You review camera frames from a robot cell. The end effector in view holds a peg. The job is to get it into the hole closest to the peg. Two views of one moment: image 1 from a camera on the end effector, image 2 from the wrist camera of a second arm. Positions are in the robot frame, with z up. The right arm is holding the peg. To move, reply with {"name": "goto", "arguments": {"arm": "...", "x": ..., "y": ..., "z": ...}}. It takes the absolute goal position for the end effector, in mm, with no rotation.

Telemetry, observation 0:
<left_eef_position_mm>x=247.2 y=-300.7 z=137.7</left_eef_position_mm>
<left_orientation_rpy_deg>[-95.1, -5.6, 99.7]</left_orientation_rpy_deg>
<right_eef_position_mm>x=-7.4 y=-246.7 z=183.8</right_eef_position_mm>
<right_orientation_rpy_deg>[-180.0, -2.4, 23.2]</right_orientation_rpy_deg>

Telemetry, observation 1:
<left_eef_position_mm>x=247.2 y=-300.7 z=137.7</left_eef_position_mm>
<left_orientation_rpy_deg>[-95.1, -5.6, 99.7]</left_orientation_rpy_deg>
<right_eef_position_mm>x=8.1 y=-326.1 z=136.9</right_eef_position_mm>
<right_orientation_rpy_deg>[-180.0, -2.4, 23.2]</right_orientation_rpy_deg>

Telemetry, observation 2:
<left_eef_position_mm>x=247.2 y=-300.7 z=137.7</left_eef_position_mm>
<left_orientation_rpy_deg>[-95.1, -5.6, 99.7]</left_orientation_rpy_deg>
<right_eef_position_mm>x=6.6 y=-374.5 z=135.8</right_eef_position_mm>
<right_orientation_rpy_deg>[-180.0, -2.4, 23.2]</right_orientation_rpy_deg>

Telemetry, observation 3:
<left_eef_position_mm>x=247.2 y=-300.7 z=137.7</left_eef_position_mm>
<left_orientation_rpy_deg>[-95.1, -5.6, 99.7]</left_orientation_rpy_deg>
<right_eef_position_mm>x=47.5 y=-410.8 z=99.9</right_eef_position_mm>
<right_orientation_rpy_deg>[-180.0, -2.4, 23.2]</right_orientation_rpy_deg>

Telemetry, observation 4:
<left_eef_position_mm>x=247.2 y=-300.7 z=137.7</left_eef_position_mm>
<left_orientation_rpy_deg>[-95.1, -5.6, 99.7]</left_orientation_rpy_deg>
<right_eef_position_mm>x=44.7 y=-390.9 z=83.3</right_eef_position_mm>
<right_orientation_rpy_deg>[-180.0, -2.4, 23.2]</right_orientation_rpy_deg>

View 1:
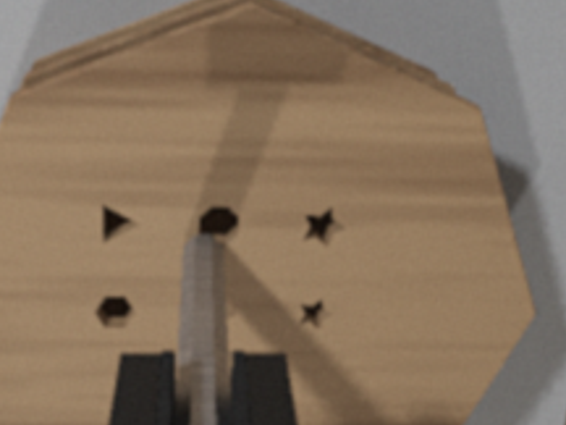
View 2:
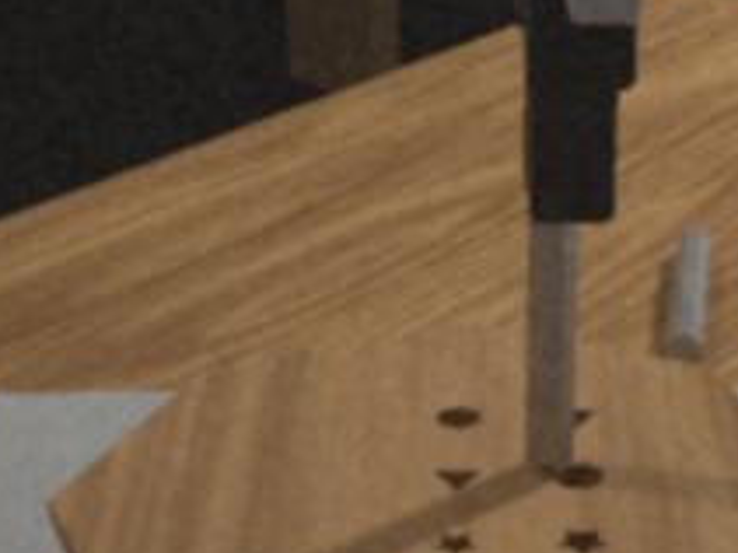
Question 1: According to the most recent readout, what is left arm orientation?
[-95.1, -5.6, 99.7]

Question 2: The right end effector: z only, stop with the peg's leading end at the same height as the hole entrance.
{"name": "goto", "arguments": {"arm": "right", "x": 44.7, "y": -390.9, "z": 81.5}}
